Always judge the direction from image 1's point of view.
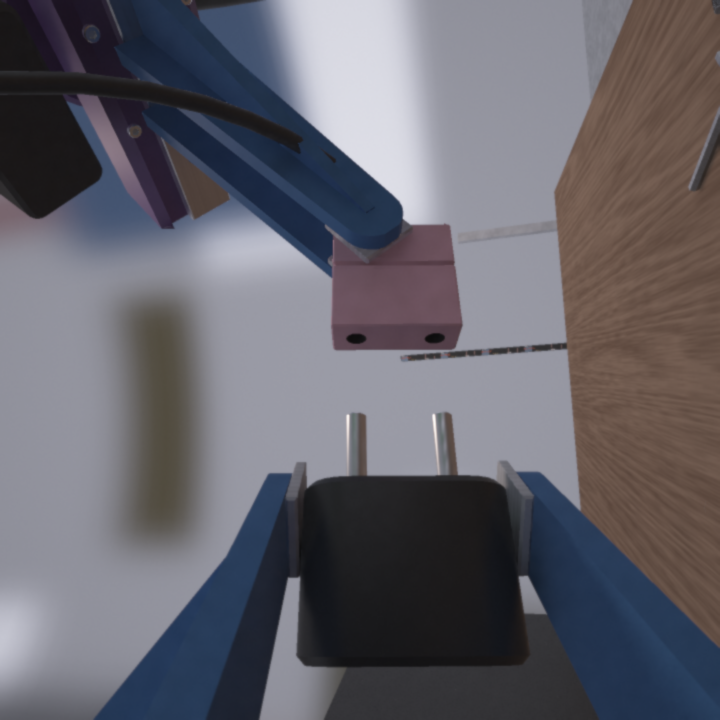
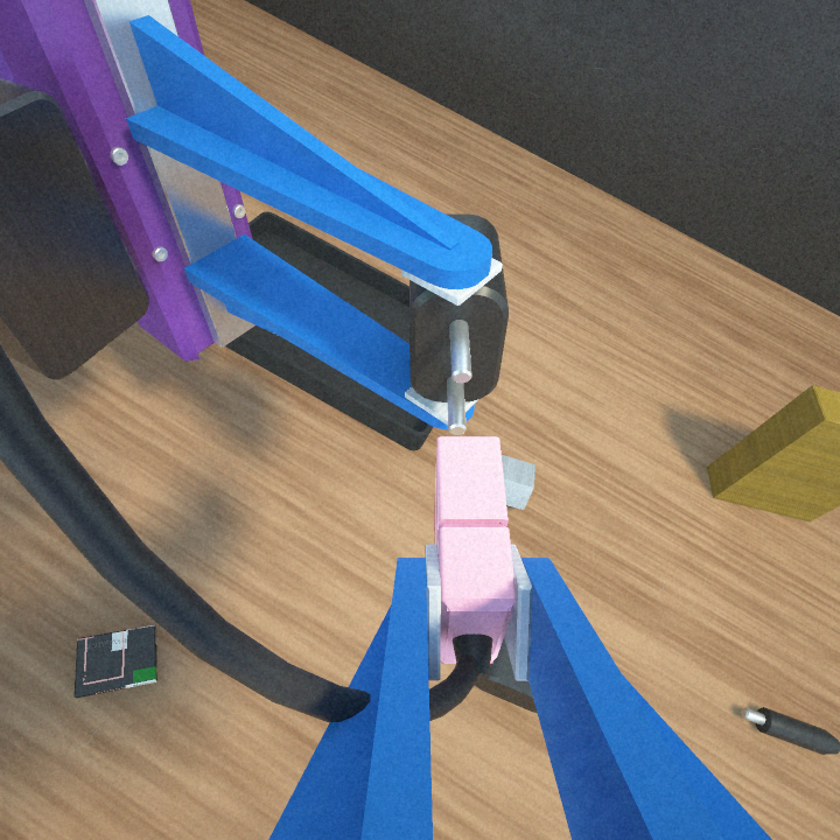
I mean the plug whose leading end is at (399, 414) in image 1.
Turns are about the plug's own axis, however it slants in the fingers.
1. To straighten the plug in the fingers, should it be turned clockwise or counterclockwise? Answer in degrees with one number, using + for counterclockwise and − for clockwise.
0
